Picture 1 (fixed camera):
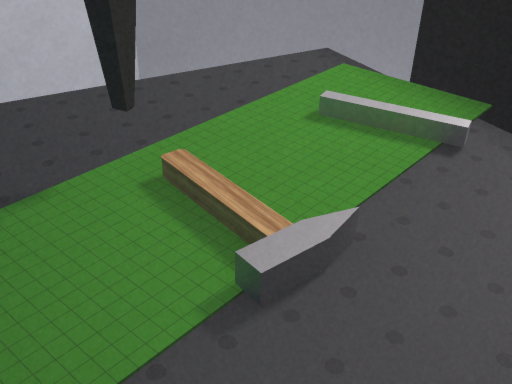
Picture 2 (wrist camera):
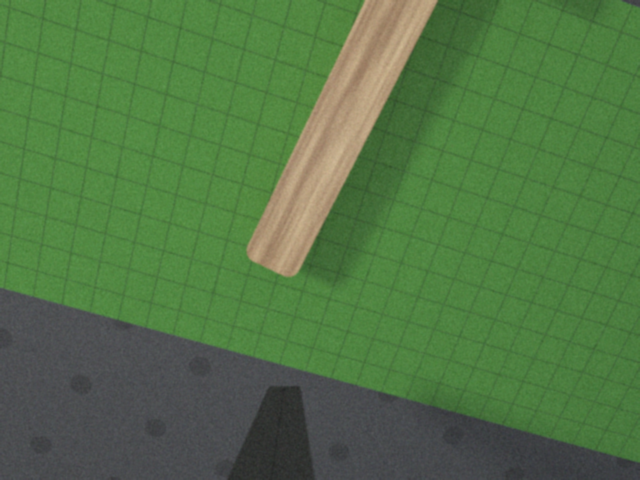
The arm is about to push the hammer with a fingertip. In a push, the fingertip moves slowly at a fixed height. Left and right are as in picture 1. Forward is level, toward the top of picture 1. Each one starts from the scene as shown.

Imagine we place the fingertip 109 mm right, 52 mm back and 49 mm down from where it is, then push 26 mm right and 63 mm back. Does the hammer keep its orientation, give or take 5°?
No

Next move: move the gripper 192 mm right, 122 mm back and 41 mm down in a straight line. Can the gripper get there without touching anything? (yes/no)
no

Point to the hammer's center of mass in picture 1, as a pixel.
(288, 247)

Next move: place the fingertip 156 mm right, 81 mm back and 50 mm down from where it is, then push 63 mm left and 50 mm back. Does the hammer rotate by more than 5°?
Yes.

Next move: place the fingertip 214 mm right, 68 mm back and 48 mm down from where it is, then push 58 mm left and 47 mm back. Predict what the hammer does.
It slides, and turns clockwise by about 15° (seen from above).

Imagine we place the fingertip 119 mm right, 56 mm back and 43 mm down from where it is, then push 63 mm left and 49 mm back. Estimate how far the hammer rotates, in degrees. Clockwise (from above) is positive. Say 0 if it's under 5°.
-44

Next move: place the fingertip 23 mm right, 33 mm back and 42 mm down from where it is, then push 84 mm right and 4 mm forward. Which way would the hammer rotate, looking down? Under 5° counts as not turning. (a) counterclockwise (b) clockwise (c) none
b

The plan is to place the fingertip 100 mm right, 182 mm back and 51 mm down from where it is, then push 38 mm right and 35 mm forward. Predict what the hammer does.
It slides, and turns counterclockwise by about 20° (seen from above).

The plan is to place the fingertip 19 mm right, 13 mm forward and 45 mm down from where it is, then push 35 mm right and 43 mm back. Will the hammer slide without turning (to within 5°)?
Yes.

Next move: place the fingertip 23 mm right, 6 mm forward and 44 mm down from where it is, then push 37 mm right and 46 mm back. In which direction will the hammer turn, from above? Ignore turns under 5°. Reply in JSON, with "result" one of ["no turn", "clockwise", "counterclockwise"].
{"result": "no turn"}

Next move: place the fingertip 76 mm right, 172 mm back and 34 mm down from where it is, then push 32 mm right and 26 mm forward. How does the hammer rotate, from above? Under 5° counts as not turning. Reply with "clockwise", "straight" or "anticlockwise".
straight
